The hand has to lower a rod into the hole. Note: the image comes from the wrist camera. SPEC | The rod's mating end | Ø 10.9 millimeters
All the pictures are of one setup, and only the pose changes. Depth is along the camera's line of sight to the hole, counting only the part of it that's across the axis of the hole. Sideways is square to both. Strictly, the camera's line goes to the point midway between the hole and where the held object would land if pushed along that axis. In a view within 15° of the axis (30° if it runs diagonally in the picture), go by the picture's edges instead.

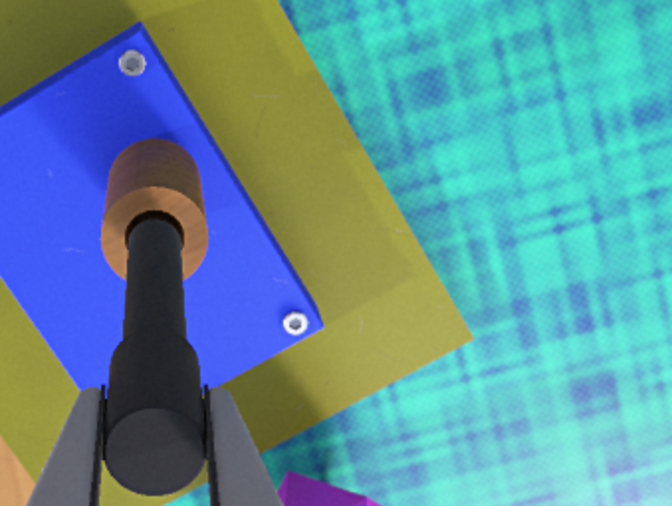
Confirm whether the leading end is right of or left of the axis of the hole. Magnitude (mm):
0.0 mm
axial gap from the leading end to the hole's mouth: 2.2 mm

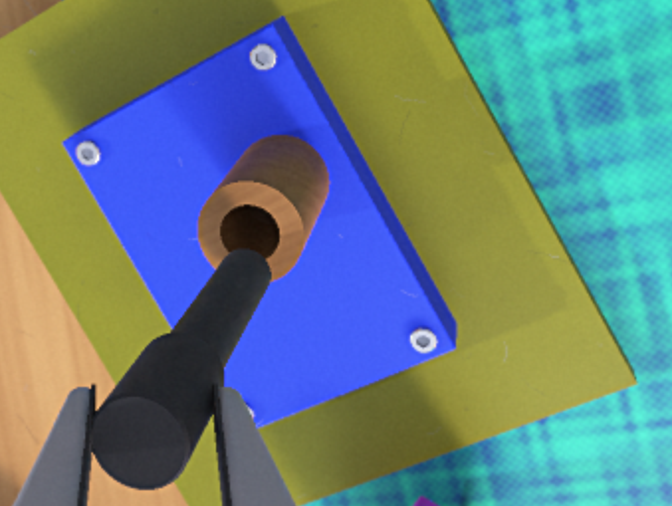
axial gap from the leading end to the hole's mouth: 3.0 mm

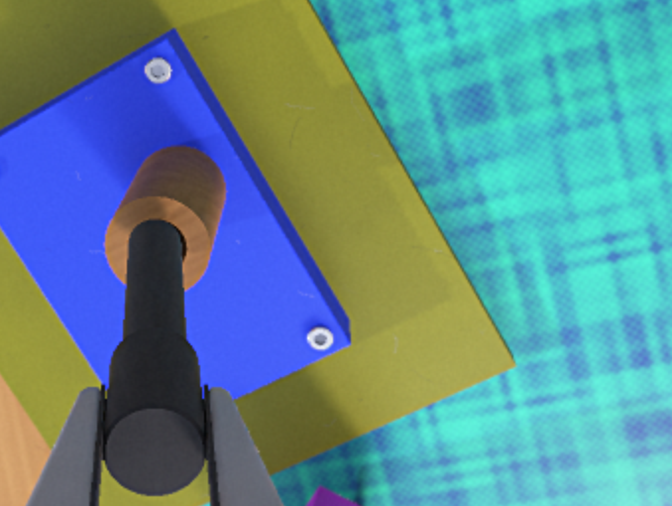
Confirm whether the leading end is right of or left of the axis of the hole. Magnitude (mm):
0.9 mm left
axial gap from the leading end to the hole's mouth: 3.0 mm

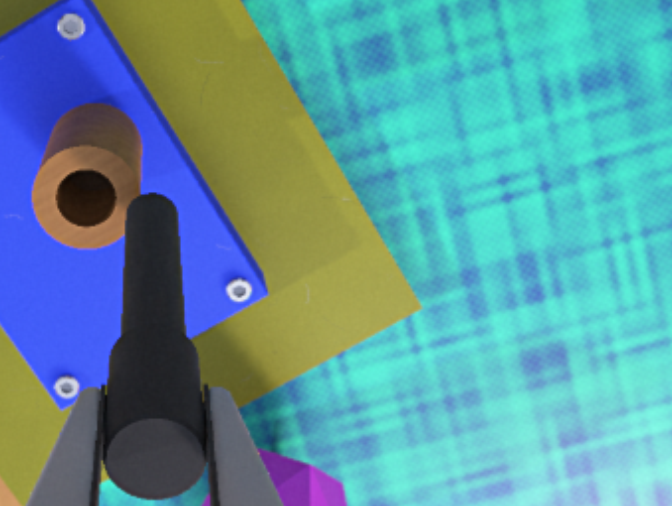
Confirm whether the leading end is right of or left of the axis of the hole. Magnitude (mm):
13.9 mm right
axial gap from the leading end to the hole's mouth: 3.4 mm

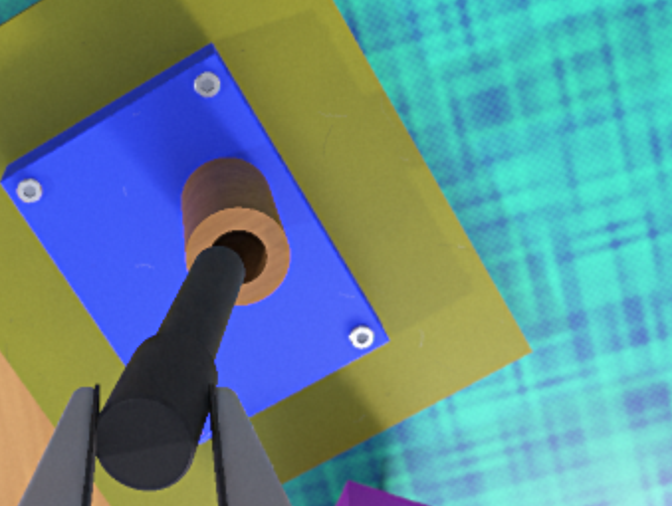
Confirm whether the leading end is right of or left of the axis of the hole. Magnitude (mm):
4.3 mm left
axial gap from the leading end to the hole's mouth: 8.8 mm

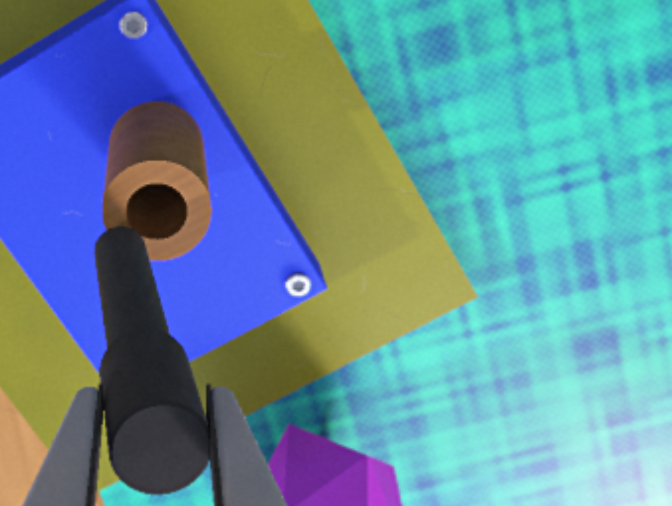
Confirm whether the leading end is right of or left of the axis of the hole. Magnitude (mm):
7.4 mm left
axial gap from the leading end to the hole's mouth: 0.8 mm

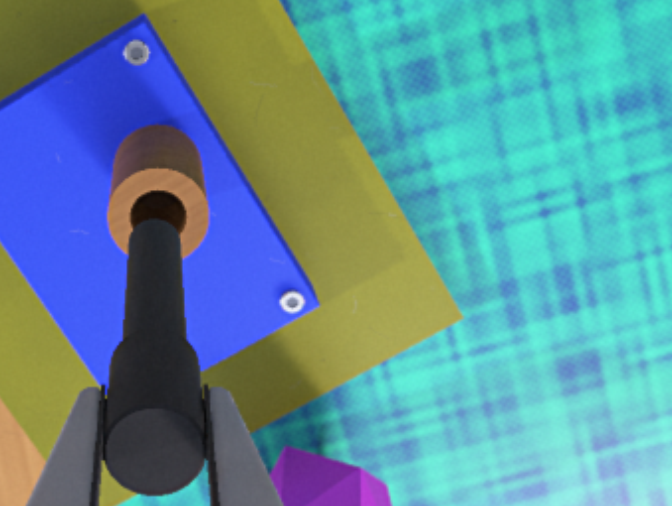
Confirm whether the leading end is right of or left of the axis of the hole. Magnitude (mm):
0.8 mm left
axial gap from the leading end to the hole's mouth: 15.5 mm
